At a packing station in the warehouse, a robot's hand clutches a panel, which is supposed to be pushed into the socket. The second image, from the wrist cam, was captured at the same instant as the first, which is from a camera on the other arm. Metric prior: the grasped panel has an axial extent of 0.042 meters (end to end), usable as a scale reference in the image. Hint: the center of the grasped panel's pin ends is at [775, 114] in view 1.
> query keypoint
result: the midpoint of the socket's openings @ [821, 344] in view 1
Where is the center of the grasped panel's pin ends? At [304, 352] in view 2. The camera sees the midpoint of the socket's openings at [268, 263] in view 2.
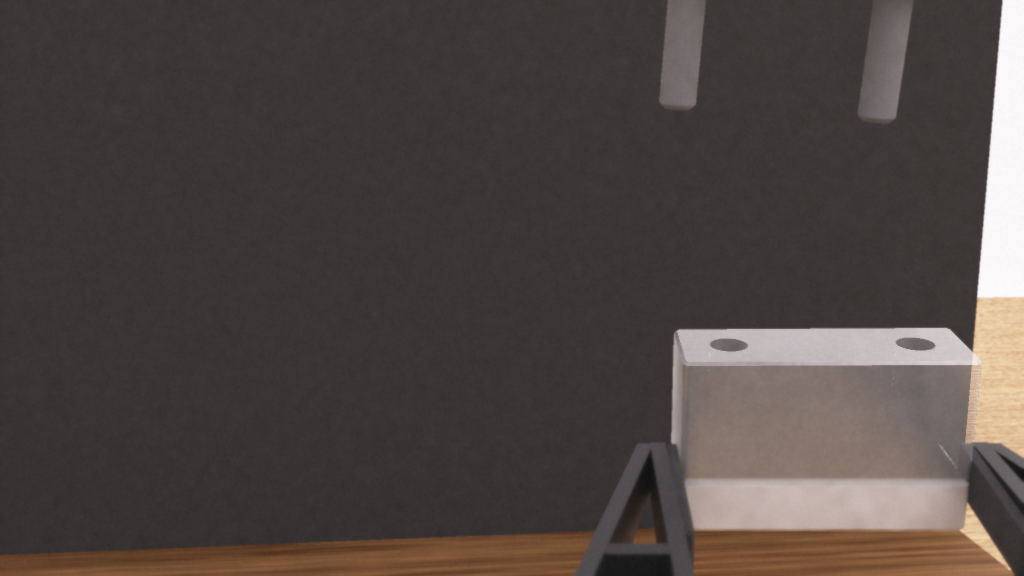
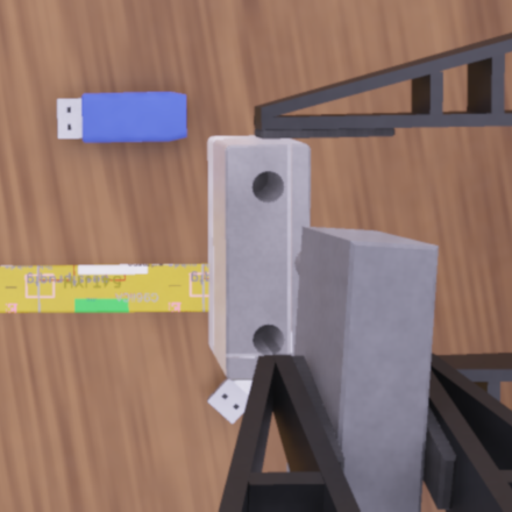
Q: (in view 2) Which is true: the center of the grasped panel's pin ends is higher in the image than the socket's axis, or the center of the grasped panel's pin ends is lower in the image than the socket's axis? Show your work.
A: Leading end at [304, 352], socket at [268, 263]
Gap along the axis ≈ 30.0 mm
Pushed straight in, it lands at [268, 310]
Its miss has a component of 46.8 px down in the image
Scale that way ≈ 6.35 px/mm
Offset = 46.8 / 6.35 = 7.4 mm
Answer: lower
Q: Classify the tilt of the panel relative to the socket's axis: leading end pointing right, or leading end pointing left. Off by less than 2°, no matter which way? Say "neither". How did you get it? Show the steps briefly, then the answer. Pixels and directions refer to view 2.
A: Leading end at [304, 352]
30 mm back along its center line: [357, 394]
If it were straight, that would be at [355, 412]
The difference has a component of 0.9 px right
At about 9.1 px/mm, that's 0.9 / 9.1 = 0.1 mm
Its tail end leans asin(0.1 / 30) = 0° that way
Answer: neither
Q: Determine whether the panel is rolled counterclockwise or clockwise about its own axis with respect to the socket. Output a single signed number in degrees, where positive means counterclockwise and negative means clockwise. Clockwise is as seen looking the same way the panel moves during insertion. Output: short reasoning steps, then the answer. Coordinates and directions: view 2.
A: Across its leading end, its midline runs from [297, 458] to [311, 247]
Matched to the socket, that would run from [306, 458] to [303, 247]
So it's rolled about 4° clockwise
Answer: -4
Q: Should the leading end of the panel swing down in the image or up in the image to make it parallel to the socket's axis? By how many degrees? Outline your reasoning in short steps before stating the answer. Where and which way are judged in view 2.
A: Leading end at [304, 352]
30 mm back along its center line: [357, 394]
If it were straight, that would be at [355, 412]
The difference has a component of 18.2 px up in the image
At about 8.84 px/mm, that's 18.2 / 8.84 = 2.1 mm
Its tail end leans asin(2.1 / 30) = 4° that way, so its leading end points down in the image
Answer: 4° up
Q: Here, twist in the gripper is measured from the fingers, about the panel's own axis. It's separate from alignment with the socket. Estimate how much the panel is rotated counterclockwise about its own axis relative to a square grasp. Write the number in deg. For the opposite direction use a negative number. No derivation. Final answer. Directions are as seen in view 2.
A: -4
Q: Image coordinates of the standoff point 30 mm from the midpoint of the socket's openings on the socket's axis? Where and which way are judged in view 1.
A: [836, 113]
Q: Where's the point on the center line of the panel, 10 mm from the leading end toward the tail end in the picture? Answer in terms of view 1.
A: [785, 31]
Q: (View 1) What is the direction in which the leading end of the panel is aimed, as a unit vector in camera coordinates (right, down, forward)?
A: [-0.05, 0.95, 0.30]
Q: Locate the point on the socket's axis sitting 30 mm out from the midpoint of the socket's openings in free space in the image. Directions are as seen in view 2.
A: [304, 298]
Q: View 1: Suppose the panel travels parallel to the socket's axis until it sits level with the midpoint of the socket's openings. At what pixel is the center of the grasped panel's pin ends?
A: [764, 344]
